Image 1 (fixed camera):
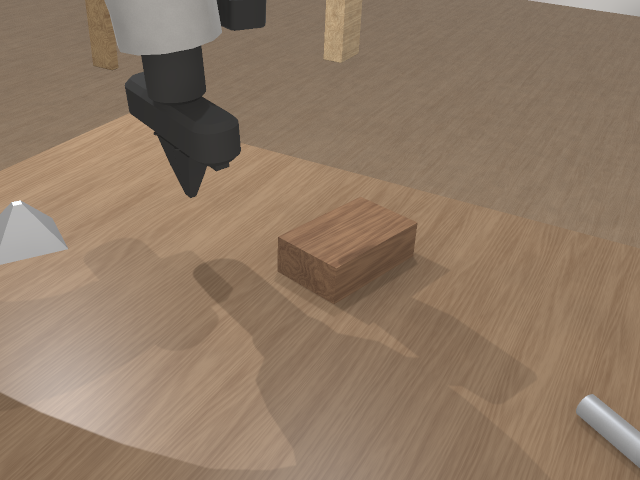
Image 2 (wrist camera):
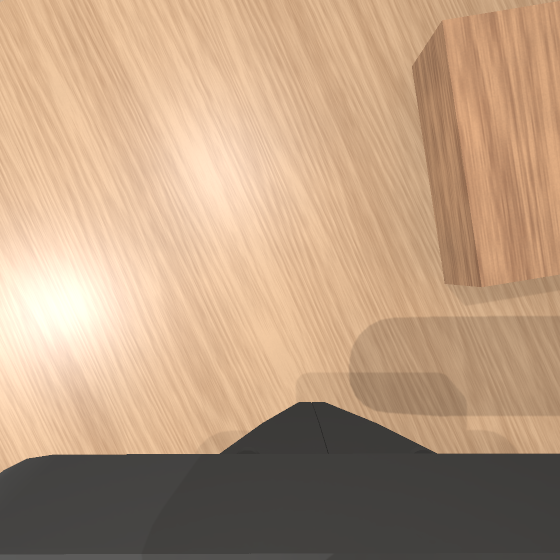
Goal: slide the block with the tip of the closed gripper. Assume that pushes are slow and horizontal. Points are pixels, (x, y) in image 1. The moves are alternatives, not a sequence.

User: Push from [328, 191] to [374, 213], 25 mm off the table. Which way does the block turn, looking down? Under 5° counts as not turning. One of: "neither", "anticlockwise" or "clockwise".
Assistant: clockwise

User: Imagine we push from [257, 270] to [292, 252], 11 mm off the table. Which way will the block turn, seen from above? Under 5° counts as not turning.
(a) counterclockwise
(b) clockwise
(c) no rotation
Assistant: b

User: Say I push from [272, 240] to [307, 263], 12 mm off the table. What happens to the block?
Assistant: It slides, and turns counterclockwise by about 25° (seen from above).

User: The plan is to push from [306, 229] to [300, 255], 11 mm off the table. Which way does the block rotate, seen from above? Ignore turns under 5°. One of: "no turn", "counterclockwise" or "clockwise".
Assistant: counterclockwise

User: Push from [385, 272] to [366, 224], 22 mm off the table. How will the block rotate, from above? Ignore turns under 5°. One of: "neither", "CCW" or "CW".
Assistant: CCW

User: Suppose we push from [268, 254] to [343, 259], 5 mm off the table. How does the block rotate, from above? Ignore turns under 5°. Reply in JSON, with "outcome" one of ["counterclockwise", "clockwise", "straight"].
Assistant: {"outcome": "counterclockwise"}

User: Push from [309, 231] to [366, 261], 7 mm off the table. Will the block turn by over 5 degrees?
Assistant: Yes.

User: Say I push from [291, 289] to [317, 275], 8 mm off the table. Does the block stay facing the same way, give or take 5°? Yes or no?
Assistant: Yes
